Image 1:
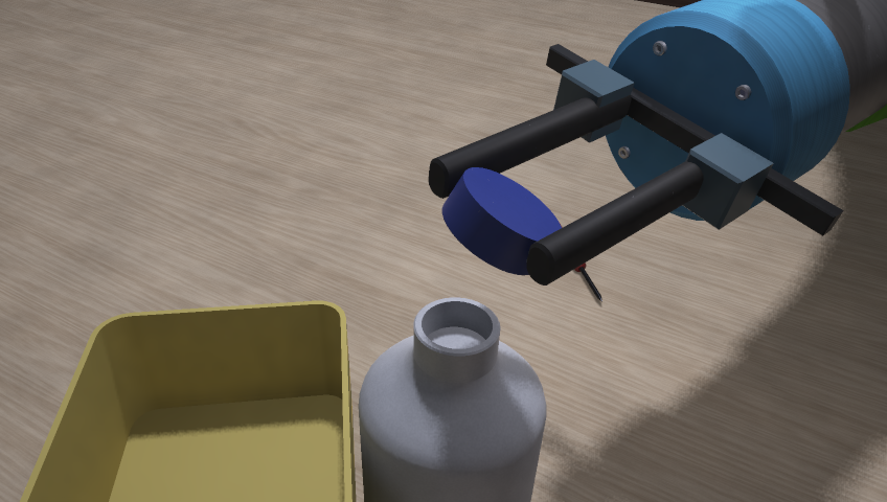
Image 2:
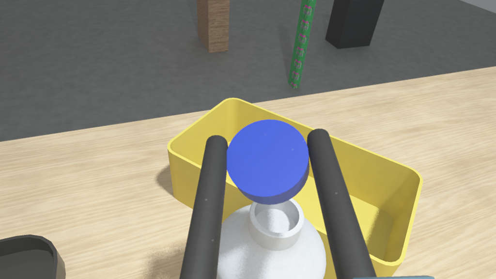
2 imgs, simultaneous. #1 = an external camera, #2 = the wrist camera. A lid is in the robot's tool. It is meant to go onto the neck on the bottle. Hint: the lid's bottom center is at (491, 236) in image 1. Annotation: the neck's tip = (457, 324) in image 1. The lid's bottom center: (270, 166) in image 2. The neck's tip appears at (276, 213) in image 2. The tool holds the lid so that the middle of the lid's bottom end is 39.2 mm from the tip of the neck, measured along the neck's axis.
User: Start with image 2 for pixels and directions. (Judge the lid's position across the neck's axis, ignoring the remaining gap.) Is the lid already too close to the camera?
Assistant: Yes

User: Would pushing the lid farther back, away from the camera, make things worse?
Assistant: No

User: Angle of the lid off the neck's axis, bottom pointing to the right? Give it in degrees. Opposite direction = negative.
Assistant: 10

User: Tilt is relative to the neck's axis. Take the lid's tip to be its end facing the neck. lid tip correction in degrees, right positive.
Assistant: -10

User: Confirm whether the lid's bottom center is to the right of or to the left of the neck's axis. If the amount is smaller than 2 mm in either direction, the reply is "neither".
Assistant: Left

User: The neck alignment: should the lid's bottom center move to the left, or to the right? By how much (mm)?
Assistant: 7.2 mm right

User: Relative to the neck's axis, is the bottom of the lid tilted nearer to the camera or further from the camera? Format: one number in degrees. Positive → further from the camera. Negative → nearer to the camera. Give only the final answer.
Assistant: 26

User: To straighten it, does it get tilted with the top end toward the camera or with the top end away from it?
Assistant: Top away
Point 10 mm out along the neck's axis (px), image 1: (458, 301)
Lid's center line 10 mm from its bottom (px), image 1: (508, 211)
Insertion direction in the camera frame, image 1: [-0.03, 0.82, 0.58]
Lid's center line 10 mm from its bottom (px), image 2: (267, 158)
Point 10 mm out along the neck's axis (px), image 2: (279, 201)
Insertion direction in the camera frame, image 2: [-0.07, 0.77, 0.64]
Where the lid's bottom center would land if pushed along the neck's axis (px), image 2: (262, 219)
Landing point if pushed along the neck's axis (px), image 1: (482, 331)

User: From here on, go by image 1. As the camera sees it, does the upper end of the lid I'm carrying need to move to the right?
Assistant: No

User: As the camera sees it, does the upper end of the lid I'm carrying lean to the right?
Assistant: Yes
